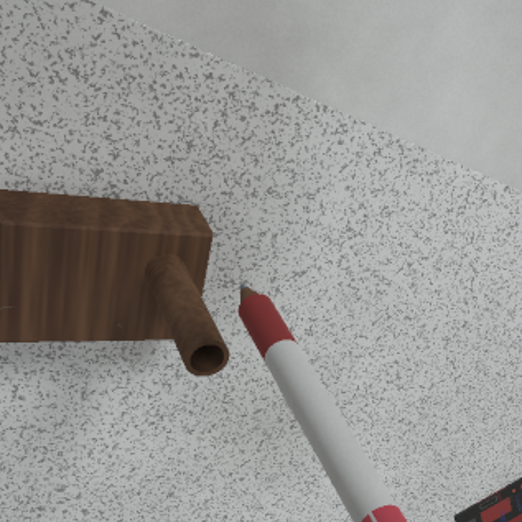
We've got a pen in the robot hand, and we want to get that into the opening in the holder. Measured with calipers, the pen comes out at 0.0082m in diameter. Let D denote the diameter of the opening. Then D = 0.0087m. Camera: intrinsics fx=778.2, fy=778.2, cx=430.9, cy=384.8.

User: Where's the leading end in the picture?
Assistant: (242, 285)
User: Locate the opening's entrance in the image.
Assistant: (207, 358)
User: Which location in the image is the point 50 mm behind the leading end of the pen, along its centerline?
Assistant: (319, 418)
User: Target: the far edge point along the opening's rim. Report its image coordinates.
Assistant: (213, 369)
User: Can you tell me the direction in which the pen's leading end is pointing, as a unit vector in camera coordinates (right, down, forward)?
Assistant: [-0.47, -0.61, 0.64]
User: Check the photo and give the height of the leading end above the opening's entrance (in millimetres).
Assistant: 2 mm
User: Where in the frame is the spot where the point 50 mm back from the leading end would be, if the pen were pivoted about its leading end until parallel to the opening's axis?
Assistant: (319, 418)
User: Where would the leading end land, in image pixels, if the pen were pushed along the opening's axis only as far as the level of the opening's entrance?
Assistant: (240, 282)
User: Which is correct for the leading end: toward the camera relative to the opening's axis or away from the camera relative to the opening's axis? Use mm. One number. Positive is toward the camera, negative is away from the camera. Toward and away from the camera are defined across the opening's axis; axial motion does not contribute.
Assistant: 17
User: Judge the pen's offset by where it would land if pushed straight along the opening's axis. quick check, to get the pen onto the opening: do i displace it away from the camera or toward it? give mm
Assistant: away from the camera, 17 mm
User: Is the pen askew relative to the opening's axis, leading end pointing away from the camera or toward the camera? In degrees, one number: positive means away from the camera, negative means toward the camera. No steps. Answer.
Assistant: 0
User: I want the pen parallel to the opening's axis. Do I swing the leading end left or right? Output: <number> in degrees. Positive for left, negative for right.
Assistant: 0
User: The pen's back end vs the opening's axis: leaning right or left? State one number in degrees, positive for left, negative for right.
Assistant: 0
